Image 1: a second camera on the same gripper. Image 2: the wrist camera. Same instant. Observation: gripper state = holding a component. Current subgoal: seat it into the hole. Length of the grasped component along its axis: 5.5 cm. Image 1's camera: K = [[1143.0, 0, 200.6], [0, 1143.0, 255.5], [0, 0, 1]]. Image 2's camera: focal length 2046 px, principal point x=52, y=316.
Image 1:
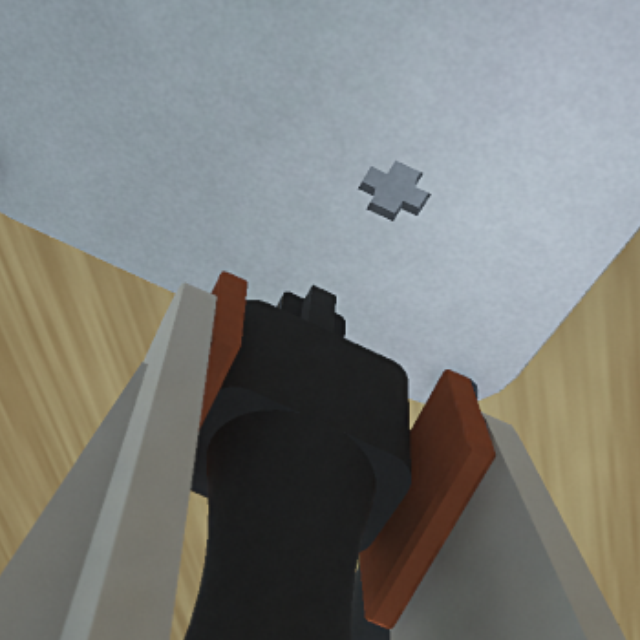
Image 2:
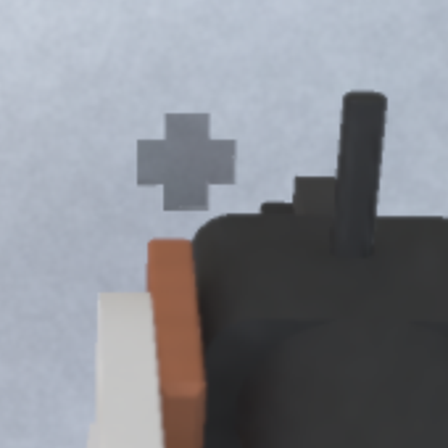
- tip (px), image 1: x=309, y=312
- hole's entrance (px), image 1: x=394, y=191
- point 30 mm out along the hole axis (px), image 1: x=360, y=359
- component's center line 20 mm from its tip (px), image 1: x=296, y=427
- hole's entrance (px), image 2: x=186, y=162
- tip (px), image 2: x=309, y=218
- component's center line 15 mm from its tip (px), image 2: x=337, y=320
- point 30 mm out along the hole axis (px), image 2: x=229, y=251
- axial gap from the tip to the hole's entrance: 25.4 mm
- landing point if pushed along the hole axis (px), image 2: x=261, y=147
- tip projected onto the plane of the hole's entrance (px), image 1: x=345, y=177
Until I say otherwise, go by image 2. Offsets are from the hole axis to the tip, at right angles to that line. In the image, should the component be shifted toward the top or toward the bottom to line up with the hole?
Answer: Toward the bottom
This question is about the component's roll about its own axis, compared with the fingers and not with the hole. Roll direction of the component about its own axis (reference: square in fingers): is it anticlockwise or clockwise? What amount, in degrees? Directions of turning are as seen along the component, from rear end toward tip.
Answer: 1° clockwise
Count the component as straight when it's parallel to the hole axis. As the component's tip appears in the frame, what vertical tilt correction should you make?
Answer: Tip tilted down
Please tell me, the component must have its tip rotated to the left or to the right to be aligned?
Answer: To the left.
